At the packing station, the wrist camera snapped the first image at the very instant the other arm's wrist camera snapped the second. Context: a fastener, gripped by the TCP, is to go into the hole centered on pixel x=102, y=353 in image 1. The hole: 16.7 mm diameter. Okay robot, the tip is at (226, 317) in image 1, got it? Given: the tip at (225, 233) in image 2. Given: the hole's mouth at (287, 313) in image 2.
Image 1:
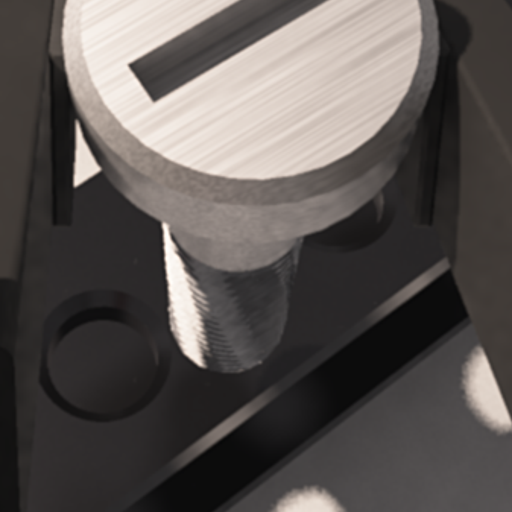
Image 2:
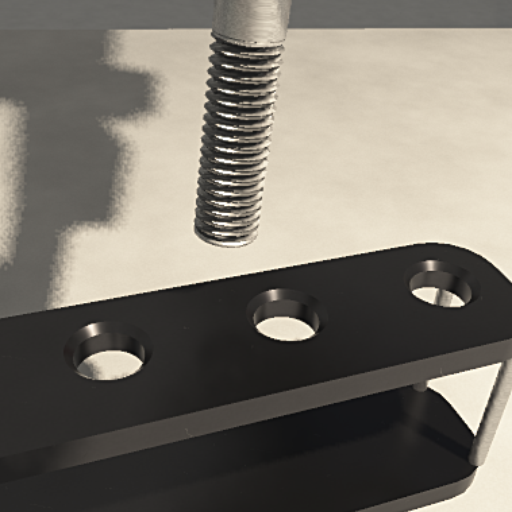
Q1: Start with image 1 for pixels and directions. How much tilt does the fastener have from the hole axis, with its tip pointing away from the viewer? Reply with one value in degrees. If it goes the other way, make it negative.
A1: 6.5
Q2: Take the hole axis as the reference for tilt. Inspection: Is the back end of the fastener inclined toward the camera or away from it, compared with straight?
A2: The back end is inclined 6.5° toward the camera.
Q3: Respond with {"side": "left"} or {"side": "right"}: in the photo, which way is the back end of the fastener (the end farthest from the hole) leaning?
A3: {"side": "left"}
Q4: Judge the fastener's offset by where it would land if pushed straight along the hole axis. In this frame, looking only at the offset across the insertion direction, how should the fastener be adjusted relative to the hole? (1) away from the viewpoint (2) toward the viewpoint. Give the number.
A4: 1
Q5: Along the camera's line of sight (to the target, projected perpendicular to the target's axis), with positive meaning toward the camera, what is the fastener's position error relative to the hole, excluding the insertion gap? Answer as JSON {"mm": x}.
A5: {"mm": 1}
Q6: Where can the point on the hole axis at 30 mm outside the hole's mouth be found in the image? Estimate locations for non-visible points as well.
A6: (98, 274)
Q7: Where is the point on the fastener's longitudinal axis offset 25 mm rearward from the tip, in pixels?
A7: (231, 262)
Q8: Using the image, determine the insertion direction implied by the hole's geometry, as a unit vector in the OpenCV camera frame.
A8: [0.01, 0.54, 0.84]
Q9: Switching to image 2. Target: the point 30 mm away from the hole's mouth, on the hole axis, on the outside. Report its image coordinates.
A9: (298, 211)
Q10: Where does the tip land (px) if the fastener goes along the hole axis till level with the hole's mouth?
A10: (222, 295)
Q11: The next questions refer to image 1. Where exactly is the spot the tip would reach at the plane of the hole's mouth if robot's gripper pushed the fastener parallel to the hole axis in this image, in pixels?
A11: (219, 365)
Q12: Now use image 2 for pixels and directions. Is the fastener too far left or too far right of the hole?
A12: left
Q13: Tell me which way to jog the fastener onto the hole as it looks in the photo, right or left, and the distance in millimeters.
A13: Right, 17 millimeters
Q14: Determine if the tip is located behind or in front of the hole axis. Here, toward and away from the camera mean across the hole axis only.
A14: behind
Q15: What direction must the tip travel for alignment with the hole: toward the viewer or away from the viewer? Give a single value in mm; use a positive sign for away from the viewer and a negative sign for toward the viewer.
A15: -5
